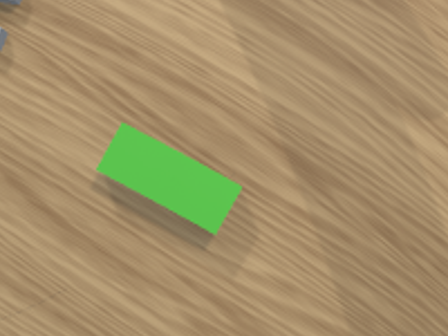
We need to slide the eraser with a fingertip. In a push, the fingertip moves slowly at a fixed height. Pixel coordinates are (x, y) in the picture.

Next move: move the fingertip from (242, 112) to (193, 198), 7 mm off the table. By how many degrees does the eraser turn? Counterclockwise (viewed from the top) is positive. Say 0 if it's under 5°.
-40
